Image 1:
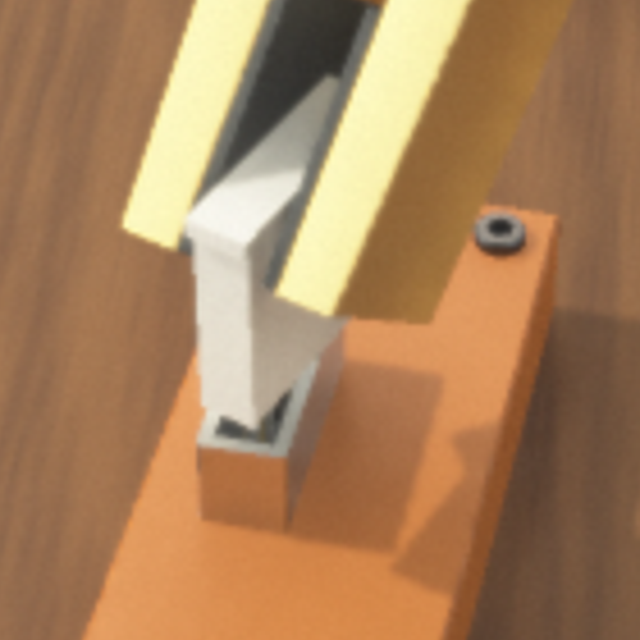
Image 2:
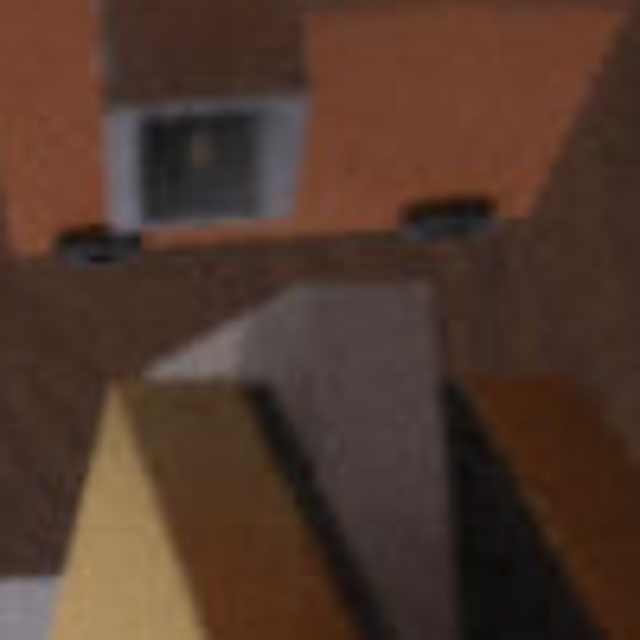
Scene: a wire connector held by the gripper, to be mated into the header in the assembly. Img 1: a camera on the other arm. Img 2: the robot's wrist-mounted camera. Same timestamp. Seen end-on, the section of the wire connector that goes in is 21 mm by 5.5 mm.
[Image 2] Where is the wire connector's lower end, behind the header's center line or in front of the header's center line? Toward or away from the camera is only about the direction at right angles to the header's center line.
Behind
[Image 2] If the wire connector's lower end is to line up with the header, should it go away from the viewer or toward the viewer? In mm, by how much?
4.6 mm toward
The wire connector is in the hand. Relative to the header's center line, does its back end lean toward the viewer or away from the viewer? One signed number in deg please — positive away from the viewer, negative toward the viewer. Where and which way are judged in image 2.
0.0
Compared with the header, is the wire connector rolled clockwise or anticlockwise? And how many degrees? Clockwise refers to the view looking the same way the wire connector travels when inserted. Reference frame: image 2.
18.8° clockwise
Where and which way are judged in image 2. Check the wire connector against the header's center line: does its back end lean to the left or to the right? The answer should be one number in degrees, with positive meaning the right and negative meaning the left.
0.0
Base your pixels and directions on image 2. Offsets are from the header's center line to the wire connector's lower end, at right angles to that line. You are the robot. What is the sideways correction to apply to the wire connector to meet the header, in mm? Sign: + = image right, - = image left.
-2.8 mm
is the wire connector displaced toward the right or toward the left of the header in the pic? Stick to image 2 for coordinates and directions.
toward the right
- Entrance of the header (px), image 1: (272, 360)
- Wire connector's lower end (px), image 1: (291, 349)
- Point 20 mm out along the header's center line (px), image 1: (268, 204)
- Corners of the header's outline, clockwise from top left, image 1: (270, 280), (328, 289), (274, 445), (213, 435)
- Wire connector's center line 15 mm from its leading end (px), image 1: (289, 229)
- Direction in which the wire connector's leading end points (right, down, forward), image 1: [-0.09, 0.74, 0.67]
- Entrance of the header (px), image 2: (203, 169)
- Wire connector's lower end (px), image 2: (278, 323)
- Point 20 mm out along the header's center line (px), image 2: (232, 598)
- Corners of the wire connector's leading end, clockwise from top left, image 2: (146, 366), (305, 274), (429, 273), (254, 365)
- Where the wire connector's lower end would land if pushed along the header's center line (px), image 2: (268, 186)
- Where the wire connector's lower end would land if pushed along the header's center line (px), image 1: (292, 399)
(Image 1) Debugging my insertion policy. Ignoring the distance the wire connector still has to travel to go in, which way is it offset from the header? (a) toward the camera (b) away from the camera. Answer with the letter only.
a
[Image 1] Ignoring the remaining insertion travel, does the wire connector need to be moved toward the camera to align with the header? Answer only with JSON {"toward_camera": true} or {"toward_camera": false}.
{"toward_camera": false}
